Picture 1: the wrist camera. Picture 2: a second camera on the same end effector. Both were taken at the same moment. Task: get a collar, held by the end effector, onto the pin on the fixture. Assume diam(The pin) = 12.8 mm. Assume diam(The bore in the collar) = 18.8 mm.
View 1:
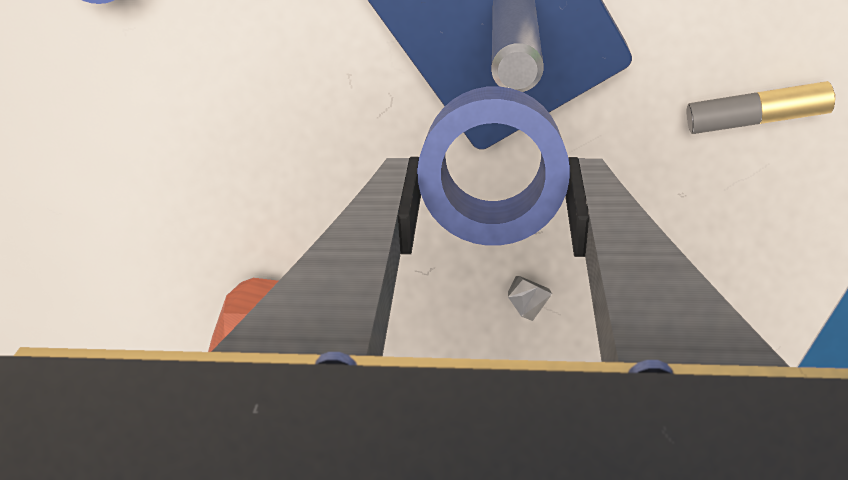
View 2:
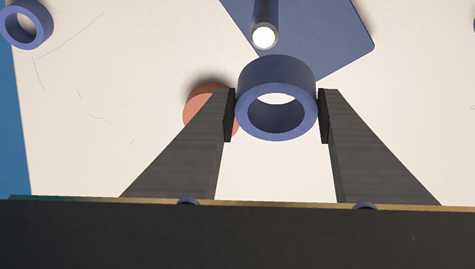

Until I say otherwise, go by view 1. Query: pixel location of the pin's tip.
(517, 70)
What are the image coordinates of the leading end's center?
(493, 155)
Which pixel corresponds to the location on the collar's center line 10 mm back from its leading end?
(492, 168)
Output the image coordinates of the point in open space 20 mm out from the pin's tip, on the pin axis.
(519, 104)
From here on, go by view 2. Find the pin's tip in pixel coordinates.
(263, 37)
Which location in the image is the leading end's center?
(276, 85)
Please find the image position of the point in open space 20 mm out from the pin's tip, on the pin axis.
(262, 56)
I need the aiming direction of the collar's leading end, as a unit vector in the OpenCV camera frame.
[0.07, -0.74, 0.67]
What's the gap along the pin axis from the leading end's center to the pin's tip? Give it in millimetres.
44.9 mm
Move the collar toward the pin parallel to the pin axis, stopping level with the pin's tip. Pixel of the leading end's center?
(276, 37)
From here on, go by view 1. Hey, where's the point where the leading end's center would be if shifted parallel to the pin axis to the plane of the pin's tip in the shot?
(494, 70)
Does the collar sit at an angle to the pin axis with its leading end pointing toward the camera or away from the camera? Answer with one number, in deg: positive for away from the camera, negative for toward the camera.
14
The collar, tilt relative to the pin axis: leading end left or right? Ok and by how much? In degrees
1° left
